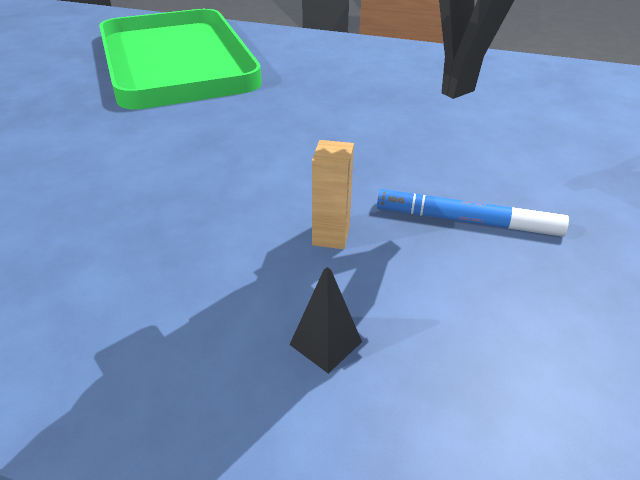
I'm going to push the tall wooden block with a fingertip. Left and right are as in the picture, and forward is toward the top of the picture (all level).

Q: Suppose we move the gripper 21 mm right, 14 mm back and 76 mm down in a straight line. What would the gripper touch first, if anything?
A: Nothing
